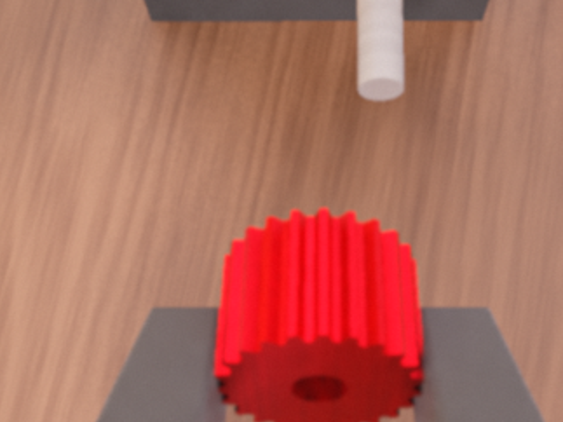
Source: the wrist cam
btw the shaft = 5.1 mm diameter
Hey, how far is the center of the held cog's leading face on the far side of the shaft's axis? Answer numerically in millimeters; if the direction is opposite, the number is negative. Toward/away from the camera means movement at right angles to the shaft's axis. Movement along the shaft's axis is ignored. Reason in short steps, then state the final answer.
Leading end at (319, 270), shaft at (381, 89)
Gap along the axis ≈ 22.6 mm
Pushed straight on, it lands at (320, 65)
Its miss has a component of 24.8 px closer to the camera
Scale that way ≈ 4.68 px/mm
Offset = 24.8 / 4.68 = 5.3 mm
So: -5.3
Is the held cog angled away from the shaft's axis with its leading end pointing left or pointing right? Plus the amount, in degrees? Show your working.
Leading end at (319, 270)
10 mm back along its center line: (319, 357)
If it were straight, that would be at (319, 370)
The difference has a component of 1.2 px right
At about 10.5 px/mm, that's 1.2 / 10.5 = 0.1 mm
Its back end leans asin(0.1 / 10) = 1° that way, so its leading end points left
So: left, 1°
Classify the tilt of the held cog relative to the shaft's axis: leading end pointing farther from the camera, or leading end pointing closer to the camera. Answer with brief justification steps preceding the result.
If it were straight, the held cog would be seen about 74° from end-on
It's seen about 54° from end-on
Its back end leans 74 - 54 = 20° closer to the camera, so its leading end points farther from the camera
So: farther
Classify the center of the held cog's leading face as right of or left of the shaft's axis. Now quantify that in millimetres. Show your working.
Leading end at (319, 270), shaft at (381, 89)
Gap along the axis ≈ 22.6 mm
Pushed straight on, it lands at (320, 65)
Its miss has a component of 60.7 px left
Scale that way ≈ 9.2 px/mm
Offset = 60.7 / 9.2 = 6.6 mm
So: left, 6.6 mm
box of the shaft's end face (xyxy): [358, 77, 403, 100]
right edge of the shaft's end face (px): (403, 88)
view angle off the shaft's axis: 62°
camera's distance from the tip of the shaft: 9.6 cm
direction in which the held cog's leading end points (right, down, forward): [0.00, -0.84, 0.54]
